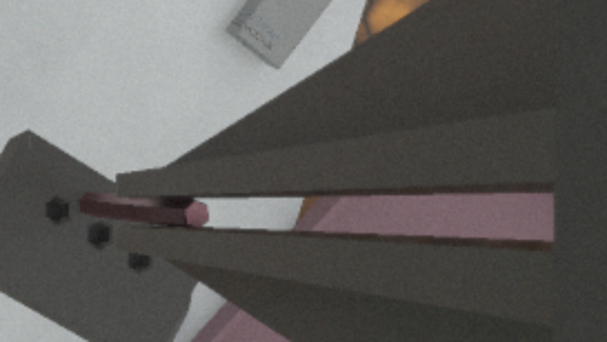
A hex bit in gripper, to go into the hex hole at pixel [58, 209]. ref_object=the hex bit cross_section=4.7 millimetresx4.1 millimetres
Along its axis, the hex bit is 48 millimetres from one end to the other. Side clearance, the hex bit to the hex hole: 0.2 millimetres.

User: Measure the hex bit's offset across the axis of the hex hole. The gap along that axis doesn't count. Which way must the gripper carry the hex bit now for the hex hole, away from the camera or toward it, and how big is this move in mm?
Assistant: Toward the camera, 5.1 mm.
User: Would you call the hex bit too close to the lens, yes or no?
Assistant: No
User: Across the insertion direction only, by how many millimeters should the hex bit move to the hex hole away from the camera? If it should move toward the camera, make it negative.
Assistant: -5.1 mm
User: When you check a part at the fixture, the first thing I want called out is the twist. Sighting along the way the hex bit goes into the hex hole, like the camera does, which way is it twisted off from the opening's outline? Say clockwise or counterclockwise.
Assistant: counterclockwise
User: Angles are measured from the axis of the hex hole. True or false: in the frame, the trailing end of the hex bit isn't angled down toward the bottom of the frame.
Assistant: False
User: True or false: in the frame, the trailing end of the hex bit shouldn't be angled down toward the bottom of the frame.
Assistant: True
